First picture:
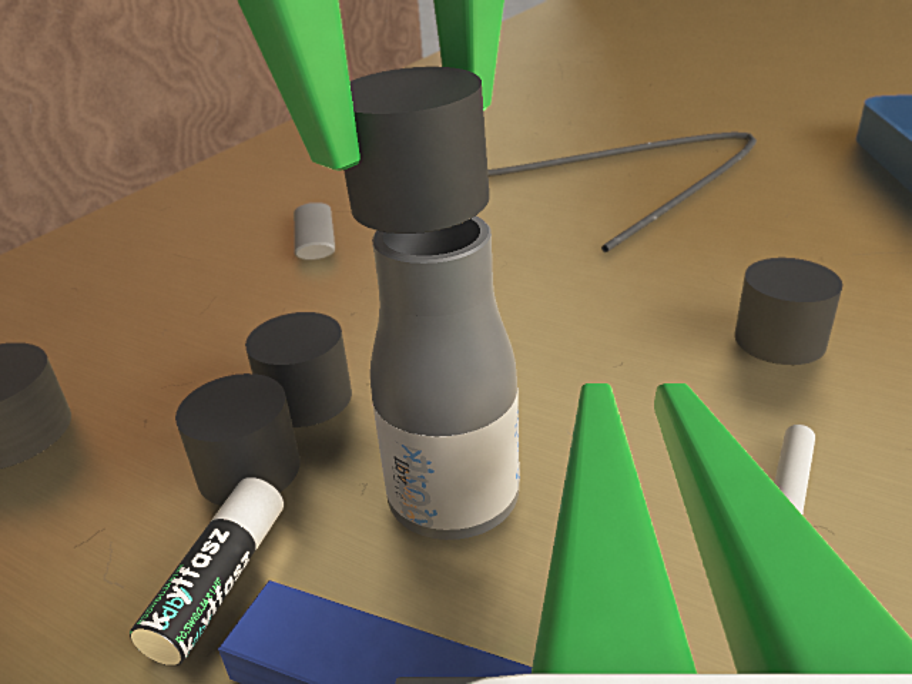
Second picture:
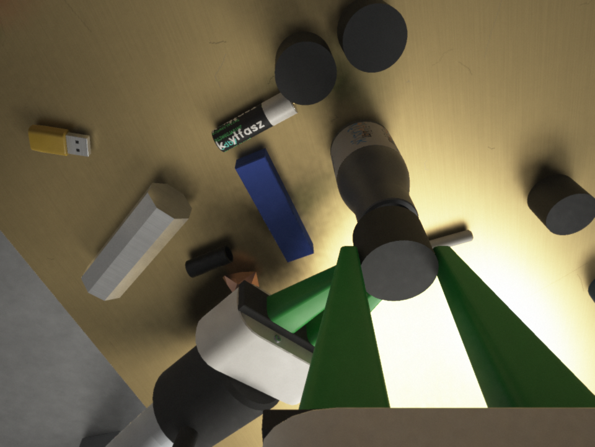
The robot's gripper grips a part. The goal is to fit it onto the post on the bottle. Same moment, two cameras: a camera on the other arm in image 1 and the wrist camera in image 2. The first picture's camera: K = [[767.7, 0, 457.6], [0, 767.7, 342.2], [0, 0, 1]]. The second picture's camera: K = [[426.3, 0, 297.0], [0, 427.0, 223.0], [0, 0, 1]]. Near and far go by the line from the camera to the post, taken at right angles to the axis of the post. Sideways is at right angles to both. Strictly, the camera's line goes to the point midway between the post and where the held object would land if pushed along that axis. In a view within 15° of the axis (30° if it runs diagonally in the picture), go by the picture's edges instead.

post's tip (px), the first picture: (431, 232)
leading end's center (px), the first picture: (420, 202)
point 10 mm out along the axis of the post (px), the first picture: (428, 192)
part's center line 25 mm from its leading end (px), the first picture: (406, 91)
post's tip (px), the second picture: (389, 224)
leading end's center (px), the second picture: (387, 235)
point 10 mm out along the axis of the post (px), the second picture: (393, 236)
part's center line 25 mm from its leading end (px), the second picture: (398, 271)
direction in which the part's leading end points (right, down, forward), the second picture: [0.00, -0.55, 0.83]
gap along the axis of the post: 8.6 mm
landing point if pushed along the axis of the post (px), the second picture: (383, 224)
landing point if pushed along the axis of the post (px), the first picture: (423, 236)
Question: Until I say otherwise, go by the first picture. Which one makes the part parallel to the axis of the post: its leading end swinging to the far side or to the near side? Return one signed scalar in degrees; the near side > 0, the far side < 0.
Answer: 1
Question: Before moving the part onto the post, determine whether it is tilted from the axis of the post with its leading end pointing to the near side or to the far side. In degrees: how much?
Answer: far side, 1°
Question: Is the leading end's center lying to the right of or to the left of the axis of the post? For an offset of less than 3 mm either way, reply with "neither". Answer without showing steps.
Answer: neither
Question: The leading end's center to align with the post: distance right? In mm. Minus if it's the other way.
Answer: 1.9
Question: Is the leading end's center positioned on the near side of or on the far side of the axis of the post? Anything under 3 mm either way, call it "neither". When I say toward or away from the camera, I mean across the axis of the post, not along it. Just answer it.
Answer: neither
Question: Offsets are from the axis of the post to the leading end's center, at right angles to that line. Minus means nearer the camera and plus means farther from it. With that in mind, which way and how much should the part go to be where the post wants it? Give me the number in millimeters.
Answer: +1.8 mm
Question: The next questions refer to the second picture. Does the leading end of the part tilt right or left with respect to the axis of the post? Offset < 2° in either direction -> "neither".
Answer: neither
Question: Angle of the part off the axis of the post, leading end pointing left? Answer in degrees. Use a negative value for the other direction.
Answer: -1
